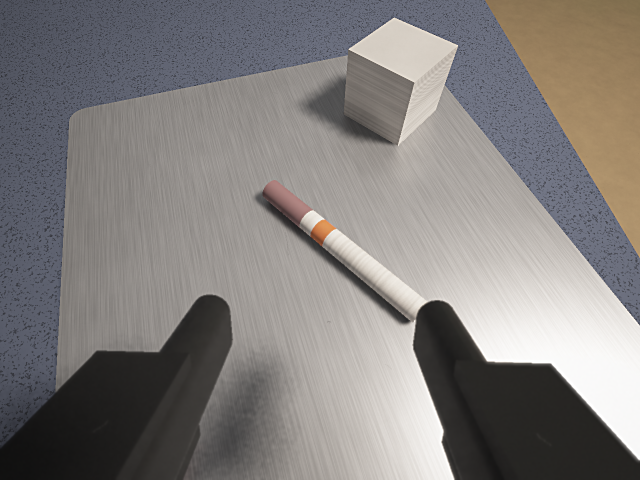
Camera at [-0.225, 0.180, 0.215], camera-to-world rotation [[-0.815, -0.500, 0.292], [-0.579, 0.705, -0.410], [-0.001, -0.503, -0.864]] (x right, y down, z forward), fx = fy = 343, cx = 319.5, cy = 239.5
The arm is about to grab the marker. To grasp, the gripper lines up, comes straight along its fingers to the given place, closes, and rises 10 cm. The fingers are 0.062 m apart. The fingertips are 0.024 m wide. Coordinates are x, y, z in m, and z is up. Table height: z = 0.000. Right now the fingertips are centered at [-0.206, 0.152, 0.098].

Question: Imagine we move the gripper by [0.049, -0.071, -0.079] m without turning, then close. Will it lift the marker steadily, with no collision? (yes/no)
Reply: no

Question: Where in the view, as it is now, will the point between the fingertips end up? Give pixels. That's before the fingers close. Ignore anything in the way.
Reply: [323, 231]

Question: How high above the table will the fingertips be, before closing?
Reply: 0.020 m

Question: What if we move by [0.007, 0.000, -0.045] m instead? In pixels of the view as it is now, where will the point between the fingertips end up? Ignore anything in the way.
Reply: [309, 344]

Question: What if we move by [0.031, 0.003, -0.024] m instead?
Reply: [259, 305]

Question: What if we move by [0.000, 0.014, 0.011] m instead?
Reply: [296, 350]

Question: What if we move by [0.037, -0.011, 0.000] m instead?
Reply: [261, 246]

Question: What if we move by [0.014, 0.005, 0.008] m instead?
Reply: [279, 304]

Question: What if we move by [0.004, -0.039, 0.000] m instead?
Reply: [371, 239]

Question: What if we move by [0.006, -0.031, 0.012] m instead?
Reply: [358, 235]
